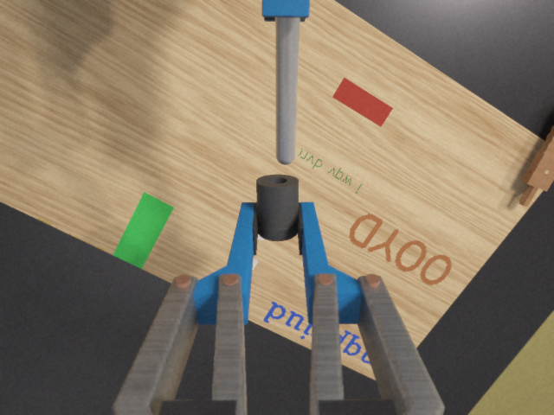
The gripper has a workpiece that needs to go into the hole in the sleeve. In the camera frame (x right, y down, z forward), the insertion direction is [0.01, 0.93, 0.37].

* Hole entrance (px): (277, 180)
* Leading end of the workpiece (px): (285, 163)
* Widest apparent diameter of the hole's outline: 20 px
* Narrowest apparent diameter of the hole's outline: 6 px
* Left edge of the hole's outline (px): (267, 180)
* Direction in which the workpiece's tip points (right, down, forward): [0.00, 0.81, 0.59]
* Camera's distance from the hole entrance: 16.3 cm
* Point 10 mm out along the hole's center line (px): (277, 156)
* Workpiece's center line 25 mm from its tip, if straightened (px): (285, 100)
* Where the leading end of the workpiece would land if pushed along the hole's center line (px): (285, 179)
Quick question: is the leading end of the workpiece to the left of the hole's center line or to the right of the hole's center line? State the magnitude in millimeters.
3.3 mm right
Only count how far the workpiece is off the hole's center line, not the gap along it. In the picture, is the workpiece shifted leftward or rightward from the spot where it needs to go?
It's shifted rightward.
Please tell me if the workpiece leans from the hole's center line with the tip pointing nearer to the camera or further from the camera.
Further
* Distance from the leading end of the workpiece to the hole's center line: 3.5 mm
